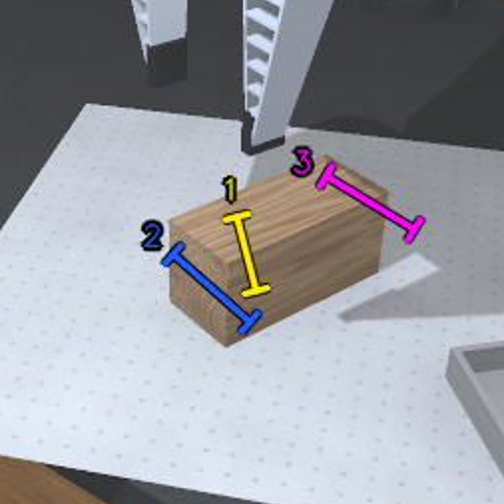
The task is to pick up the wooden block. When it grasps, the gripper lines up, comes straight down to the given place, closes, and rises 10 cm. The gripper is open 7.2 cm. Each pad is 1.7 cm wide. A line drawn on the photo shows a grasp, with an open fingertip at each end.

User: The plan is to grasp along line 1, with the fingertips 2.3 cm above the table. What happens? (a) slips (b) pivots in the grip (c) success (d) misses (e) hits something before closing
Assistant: e
